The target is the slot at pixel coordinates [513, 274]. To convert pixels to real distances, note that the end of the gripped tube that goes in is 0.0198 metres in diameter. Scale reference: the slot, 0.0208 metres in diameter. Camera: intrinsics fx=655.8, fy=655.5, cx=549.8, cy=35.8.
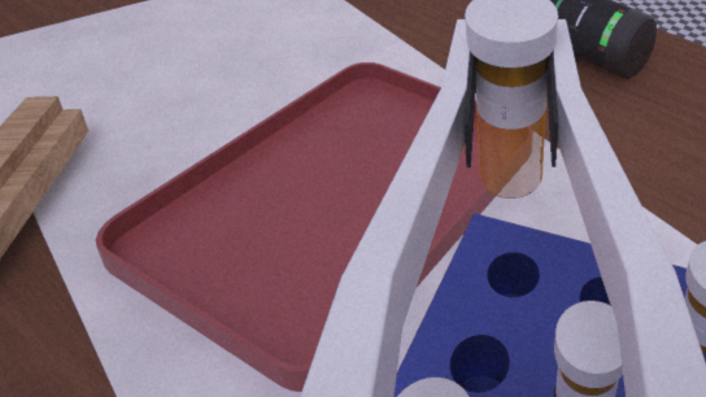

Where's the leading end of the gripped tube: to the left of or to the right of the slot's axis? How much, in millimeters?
Left, 1.8 mm

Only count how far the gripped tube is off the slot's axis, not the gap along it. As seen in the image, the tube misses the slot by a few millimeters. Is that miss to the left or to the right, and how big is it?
To the left, 1.8 mm

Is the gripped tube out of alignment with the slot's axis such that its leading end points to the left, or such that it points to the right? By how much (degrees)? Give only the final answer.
Right, 1 degree

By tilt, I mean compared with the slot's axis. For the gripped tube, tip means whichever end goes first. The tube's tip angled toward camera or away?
away

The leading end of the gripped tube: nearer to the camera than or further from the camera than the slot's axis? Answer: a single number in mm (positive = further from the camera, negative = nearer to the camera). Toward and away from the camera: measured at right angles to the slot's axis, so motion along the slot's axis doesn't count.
-15.1
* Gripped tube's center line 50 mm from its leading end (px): (511,52)
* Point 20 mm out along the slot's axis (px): (514,241)
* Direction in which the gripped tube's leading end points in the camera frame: [-0.04, 0.79, 0.61]
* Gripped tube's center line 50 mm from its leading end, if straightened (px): (515,45)
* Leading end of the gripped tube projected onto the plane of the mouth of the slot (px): (507,308)
